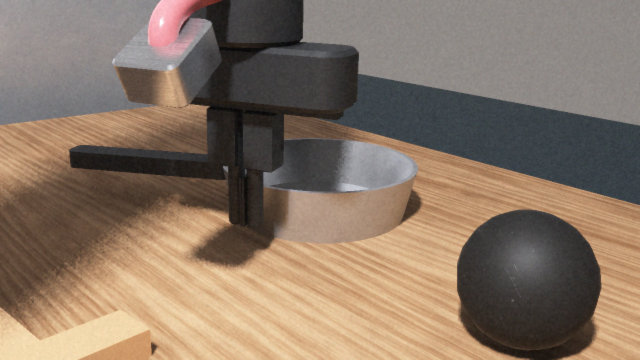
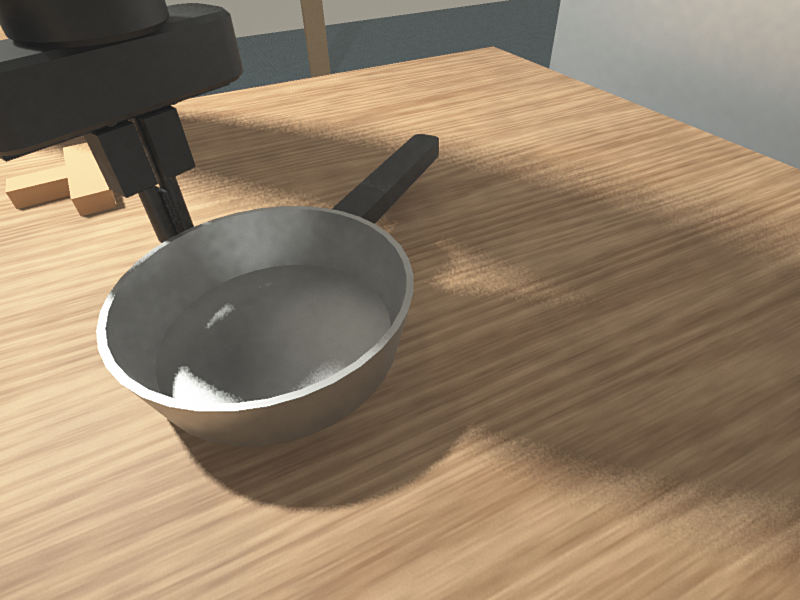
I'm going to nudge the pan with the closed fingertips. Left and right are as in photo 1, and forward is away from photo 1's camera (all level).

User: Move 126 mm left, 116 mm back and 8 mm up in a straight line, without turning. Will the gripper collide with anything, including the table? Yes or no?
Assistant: No
